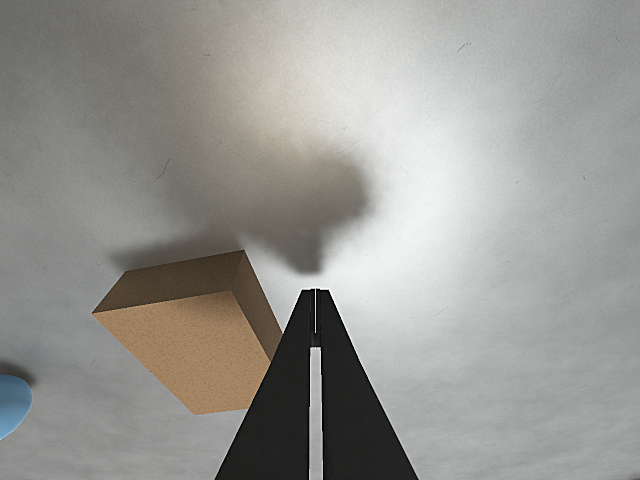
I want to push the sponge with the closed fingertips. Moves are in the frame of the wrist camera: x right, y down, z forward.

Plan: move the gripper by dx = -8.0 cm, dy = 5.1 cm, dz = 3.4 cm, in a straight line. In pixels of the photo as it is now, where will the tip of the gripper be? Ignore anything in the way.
(196, 361)

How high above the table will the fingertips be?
1.5 cm

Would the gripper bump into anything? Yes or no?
Yes
